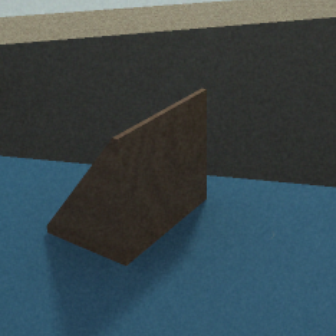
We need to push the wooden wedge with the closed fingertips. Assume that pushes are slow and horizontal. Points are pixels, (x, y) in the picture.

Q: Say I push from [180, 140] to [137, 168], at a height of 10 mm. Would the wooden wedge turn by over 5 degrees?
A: Yes

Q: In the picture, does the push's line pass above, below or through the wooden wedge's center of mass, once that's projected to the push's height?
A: Above it

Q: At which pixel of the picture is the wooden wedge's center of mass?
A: [139, 181]

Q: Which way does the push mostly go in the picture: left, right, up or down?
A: left
